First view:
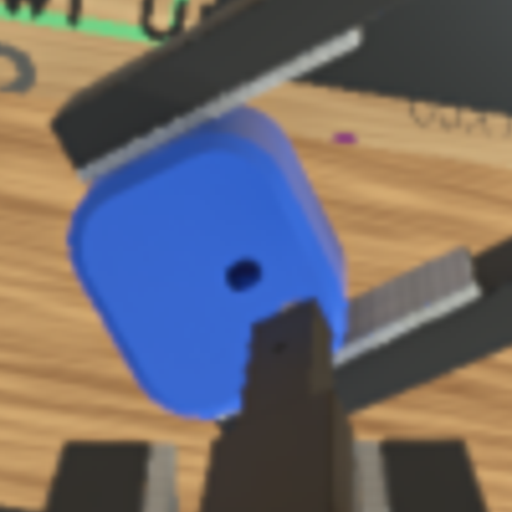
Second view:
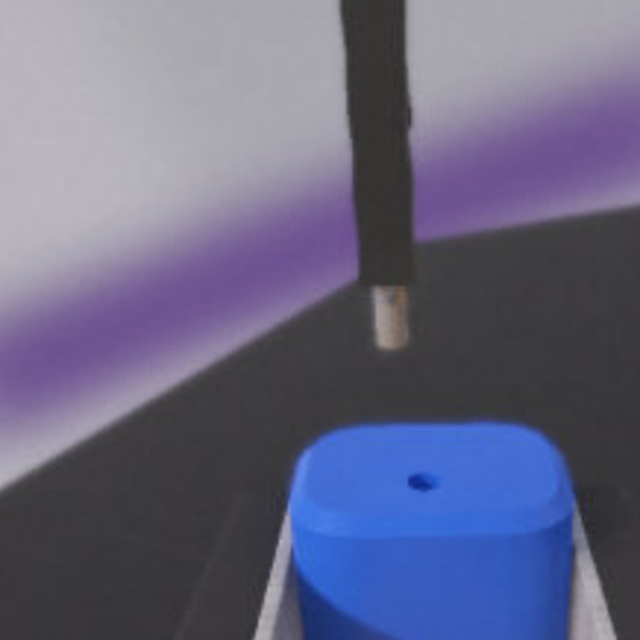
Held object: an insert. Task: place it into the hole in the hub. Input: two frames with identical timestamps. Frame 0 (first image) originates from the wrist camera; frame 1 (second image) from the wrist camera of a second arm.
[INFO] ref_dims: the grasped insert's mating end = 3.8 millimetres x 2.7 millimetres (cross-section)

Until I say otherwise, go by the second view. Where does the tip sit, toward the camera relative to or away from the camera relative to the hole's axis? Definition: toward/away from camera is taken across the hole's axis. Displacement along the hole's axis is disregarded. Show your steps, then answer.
The second view: tip at (392, 342), hole at (424, 480)
The first view: tip at (294, 313), hole at (242, 275)
Let g be the gap along the axis, d the offset away from the second view's camera, and s the offset to the right in the second view
s ≈ -2.5 mm
In the second view it looks 12.4 mm out along the axis: 0.91 g + 0.42 d + 0.01 s = 12.4
In the first view it looks 5.9 mm across the axis (right is positive): -0.77 d - 0.64 s = 5.9
Solving: g = 16.2 mm, d = -5.6 mm
Final answer: toward
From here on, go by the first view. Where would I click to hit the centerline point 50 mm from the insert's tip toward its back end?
(278, 501)
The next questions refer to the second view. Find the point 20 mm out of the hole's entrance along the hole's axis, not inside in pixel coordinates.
(418, 283)
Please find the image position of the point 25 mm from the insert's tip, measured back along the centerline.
(375, 23)
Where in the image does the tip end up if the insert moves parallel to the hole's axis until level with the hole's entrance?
(399, 505)
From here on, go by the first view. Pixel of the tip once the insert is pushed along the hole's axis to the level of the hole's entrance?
(297, 272)
